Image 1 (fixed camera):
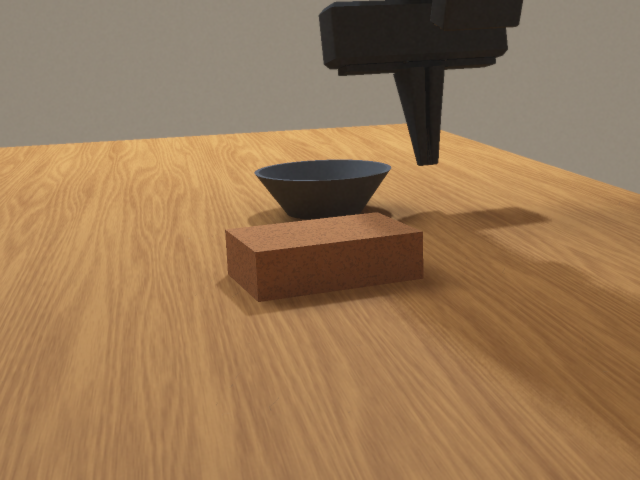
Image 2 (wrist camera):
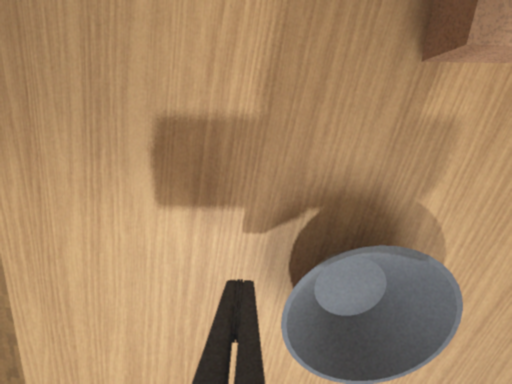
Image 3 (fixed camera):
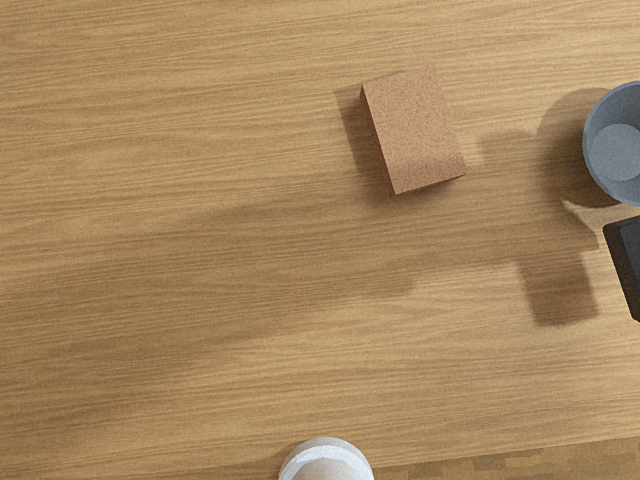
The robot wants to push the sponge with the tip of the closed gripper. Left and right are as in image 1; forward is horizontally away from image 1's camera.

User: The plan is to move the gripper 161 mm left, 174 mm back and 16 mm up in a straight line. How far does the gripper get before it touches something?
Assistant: All the way
